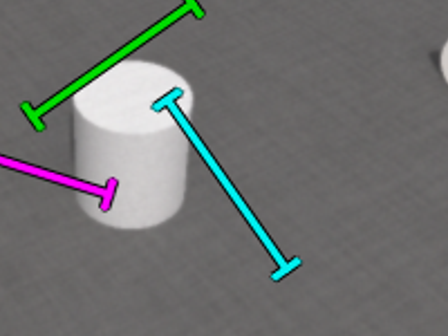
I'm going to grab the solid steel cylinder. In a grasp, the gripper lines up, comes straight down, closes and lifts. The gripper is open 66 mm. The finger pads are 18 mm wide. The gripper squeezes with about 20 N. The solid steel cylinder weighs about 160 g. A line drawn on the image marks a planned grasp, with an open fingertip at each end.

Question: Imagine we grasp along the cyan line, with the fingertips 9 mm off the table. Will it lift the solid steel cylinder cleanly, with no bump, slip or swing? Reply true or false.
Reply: false
